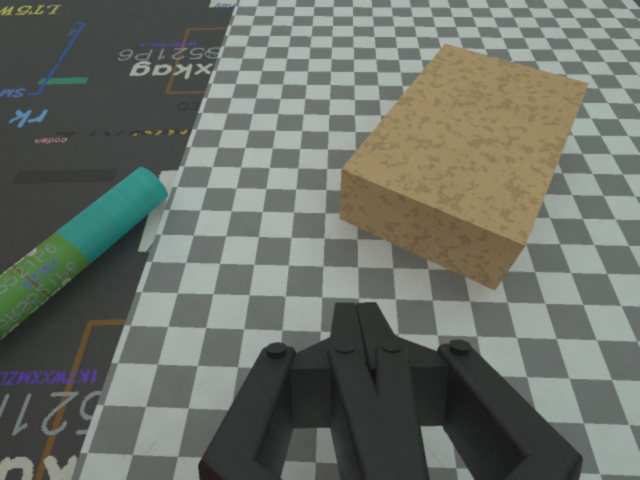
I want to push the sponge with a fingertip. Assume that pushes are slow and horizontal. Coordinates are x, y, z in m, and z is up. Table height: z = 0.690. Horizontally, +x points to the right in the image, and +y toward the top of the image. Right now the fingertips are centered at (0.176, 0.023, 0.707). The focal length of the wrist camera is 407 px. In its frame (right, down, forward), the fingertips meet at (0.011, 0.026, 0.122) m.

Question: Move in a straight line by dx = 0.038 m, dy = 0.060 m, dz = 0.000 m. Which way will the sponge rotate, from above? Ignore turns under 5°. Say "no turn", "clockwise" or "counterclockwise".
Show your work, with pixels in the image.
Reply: The push goes from (355, 325) to (445, 181).
In the image, it goes mostly up.
The center of mass is at (466, 149). Projected to the push's height, it's at (468, 143).
The push's line passes through the center of mass.
Pushing up, through the center of mass, slides it with almost no turn.
Answer: no turn

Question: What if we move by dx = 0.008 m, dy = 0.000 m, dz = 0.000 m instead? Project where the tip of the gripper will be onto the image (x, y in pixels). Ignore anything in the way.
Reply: (383, 325)

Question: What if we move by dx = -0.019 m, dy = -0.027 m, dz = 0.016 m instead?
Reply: (283, 406)

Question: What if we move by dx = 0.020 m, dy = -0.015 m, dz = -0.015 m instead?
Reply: (421, 392)

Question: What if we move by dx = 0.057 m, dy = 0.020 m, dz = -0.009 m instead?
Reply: (516, 282)
